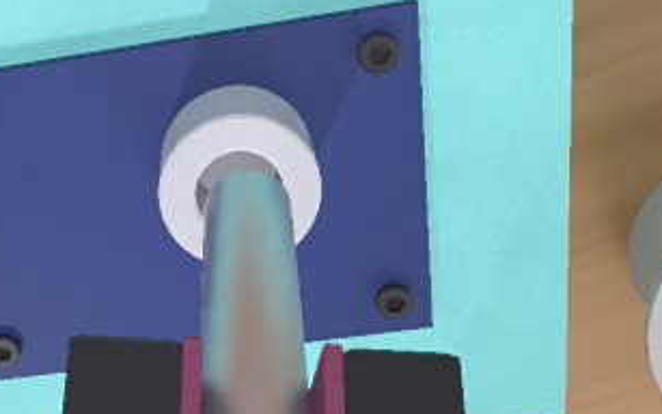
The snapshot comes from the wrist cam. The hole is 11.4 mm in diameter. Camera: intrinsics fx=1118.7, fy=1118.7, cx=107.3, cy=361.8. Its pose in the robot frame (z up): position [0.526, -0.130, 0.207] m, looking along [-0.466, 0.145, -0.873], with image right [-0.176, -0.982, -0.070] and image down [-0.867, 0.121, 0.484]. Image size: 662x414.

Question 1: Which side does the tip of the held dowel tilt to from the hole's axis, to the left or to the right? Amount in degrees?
Right, 2°
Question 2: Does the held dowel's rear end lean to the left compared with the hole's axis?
Yes
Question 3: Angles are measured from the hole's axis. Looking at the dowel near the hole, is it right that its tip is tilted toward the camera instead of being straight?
Yes
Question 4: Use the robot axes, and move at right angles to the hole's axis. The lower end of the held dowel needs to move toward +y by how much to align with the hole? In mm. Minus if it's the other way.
1
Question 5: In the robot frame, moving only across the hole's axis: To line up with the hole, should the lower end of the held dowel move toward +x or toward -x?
-x
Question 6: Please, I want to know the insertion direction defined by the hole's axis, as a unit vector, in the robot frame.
[0.00, 0.00, -1.00]
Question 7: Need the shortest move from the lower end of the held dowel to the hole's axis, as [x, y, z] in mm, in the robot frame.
[-2.6, 0.9, 0.0]
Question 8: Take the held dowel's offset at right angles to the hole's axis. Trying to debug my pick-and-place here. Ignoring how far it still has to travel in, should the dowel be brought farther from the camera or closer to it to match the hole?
Farther
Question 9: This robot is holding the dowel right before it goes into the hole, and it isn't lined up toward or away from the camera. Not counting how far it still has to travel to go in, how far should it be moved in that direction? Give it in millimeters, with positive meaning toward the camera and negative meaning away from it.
-3 mm
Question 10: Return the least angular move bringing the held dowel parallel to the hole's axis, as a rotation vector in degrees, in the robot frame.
[2, 8, 0]
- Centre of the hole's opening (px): (239, 194)
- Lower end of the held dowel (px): (247, 209)
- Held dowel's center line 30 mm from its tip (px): (252, 363)
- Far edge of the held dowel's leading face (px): (251, 246)
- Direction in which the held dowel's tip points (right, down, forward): [0.08, -0.61, 0.79]
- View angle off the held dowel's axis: 30°
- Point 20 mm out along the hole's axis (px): (245, 256)
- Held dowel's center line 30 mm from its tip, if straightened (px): (260, 324)
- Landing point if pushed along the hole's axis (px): (243, 174)
